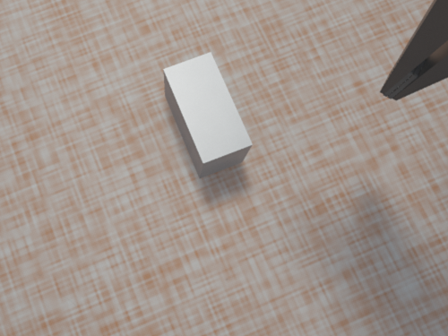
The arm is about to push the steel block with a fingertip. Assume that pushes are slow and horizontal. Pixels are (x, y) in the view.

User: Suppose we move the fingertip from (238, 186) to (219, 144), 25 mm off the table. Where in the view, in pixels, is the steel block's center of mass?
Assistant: (204, 118)

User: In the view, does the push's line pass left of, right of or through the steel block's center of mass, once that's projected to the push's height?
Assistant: Through it

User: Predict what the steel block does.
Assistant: It slides along with almost no turn.
